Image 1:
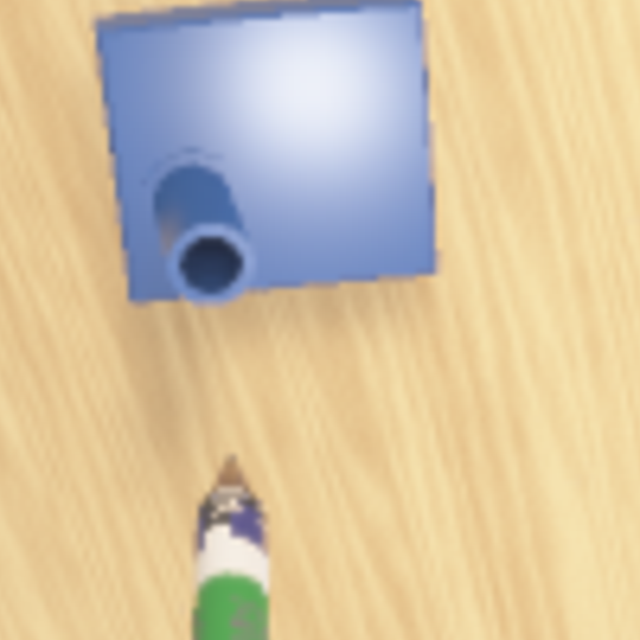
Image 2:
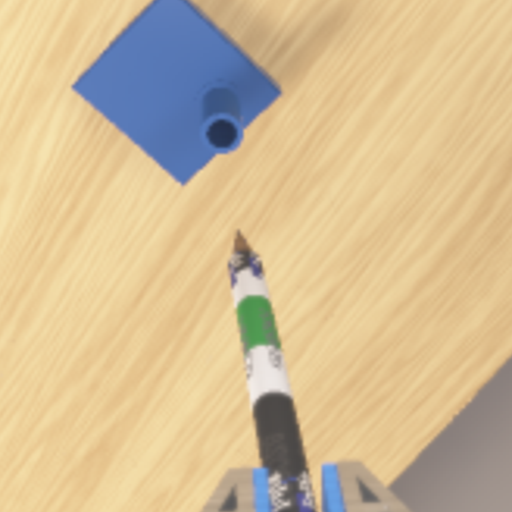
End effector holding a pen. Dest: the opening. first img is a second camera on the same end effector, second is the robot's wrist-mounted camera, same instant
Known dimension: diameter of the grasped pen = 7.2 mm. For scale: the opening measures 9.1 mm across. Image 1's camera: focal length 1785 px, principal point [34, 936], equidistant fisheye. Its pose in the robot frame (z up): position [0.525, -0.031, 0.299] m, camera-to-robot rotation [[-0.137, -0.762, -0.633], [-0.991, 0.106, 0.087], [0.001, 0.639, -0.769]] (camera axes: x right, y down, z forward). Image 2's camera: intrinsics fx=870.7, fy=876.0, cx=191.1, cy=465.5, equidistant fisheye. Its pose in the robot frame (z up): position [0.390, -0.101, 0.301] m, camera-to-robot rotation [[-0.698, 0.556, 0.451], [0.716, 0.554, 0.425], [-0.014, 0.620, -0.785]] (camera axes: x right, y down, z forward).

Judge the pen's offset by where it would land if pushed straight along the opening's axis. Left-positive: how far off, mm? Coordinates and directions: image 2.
-2.3 mm
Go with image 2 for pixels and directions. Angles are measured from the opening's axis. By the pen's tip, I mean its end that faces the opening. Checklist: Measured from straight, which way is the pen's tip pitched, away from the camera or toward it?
The tip is pitched 4° toward the camera.
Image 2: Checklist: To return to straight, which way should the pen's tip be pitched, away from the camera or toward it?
The tip should be pitched 4° away from the camera.
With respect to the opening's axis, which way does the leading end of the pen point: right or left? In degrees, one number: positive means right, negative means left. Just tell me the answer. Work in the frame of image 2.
-3
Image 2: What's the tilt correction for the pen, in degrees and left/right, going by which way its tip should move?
3° right
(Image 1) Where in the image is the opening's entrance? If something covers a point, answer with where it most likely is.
[211, 265]
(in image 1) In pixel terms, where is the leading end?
[231, 455]
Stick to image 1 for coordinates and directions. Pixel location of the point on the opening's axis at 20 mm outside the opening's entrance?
[224, 310]
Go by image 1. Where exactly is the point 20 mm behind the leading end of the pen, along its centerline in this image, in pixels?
[231, 536]
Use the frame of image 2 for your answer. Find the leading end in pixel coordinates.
[238, 230]
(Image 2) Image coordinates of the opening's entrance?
[222, 133]
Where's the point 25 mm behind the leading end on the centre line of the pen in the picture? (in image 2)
[249, 286]
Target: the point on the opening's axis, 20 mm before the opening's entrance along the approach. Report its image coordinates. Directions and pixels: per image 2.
[223, 154]
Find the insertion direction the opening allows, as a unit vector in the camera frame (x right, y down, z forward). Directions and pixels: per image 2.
[0.01, -0.62, 0.78]
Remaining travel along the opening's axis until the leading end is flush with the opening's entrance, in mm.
Hard to tell from this far: about 63 to 90 mm. A closer look would help.
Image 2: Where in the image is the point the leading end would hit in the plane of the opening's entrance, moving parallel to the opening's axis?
[230, 142]
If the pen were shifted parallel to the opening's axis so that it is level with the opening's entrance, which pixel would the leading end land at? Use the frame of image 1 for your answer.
[185, 266]
